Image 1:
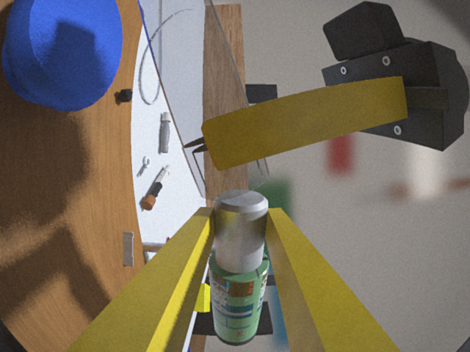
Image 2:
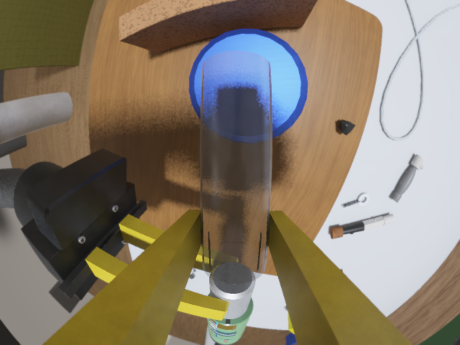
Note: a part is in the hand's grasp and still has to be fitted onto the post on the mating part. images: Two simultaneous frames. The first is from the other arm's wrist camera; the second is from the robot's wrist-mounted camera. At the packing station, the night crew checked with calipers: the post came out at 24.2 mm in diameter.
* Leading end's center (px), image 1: [234, 181]
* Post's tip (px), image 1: [241, 196]
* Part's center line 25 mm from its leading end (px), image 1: [215, 125]
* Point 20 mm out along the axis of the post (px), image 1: [242, 151]
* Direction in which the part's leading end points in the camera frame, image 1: [0.30, 0.90, 0.33]
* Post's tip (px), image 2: [232, 277]
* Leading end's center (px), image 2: [234, 264]
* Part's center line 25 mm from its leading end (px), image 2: [235, 219]
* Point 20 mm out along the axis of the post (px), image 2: [235, 253]
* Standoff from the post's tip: 6.9 mm
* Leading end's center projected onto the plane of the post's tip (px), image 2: [233, 272]
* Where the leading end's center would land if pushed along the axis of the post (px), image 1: [233, 196]
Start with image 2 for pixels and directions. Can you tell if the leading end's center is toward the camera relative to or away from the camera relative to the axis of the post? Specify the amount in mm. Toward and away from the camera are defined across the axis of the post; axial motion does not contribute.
Away, 3.3 mm
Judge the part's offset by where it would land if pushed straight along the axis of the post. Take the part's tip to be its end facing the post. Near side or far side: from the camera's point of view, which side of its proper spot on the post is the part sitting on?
Far side
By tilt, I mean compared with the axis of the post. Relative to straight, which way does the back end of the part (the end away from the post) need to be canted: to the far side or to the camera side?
Camera side
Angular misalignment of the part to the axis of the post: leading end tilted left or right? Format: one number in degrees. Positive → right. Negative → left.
+4.1
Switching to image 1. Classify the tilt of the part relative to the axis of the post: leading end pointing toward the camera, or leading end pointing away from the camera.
Away
